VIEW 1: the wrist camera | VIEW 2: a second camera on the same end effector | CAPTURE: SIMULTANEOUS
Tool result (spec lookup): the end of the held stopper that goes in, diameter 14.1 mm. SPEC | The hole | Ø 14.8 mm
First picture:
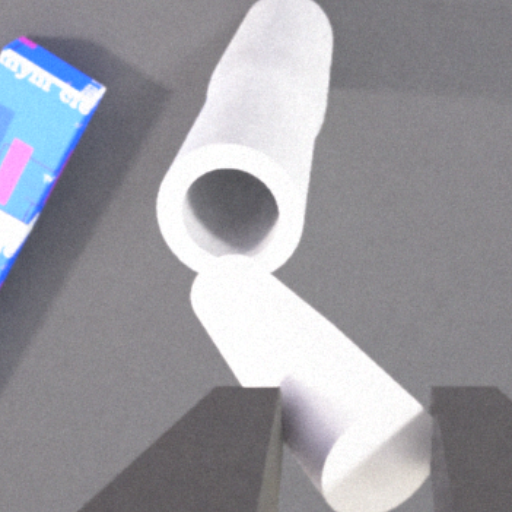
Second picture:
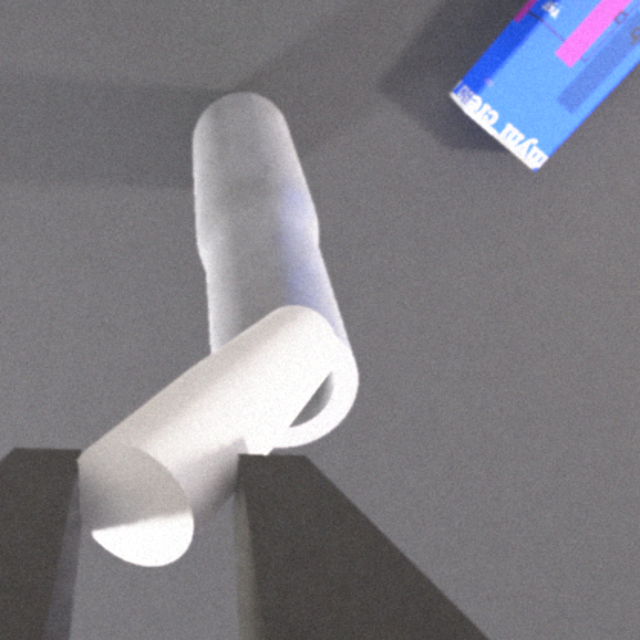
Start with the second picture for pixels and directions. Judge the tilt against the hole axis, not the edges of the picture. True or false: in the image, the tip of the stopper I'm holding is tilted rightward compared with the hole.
True

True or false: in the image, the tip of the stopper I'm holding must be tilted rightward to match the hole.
False

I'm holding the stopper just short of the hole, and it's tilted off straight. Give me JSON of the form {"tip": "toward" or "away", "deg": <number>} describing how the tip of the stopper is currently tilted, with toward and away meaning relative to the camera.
{"tip": "away", "deg": 10.0}

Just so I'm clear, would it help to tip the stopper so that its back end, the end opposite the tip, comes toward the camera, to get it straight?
No

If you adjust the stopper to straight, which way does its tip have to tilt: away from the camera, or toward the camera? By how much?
Toward the camera, 10.0 degrees

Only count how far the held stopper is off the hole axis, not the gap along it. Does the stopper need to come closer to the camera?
No.

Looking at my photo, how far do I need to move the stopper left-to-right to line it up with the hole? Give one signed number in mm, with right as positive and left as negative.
-3.0 mm

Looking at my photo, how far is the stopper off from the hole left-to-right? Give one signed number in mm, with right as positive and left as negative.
+3.0 mm
